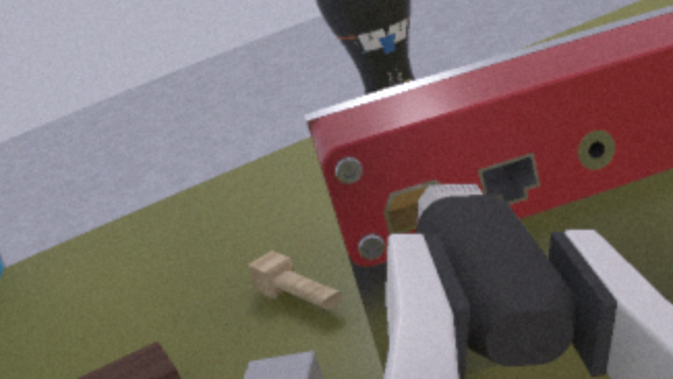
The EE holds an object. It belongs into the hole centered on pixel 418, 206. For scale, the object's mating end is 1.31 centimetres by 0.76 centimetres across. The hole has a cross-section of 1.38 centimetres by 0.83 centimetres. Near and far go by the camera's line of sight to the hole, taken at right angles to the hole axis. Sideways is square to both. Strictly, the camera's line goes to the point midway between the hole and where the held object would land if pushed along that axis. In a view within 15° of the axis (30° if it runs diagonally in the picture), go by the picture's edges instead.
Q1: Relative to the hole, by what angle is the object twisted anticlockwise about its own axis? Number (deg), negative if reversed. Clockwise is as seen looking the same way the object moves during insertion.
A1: -16
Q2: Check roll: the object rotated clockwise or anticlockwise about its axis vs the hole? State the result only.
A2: Clockwise
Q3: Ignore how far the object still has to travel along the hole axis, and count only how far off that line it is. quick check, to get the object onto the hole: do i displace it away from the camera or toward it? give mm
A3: away from the camera, 7.9 mm
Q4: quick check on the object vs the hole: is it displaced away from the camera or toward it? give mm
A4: toward the camera, 7.9 mm
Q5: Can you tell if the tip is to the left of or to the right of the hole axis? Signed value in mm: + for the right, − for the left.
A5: 6.3
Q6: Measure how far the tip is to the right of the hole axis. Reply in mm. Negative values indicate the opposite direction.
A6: 6.3
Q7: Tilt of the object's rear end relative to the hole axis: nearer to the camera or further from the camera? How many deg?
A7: Further, 1°
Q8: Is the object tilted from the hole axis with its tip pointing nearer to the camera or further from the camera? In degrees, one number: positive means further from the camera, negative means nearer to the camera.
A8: -1
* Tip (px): x=451, y=202
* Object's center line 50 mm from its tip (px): x=527, y=333
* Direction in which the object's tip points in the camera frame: [-0.05, -0.37, 0.93]
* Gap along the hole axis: 24.1 mm
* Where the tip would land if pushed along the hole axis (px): x=425, y=163
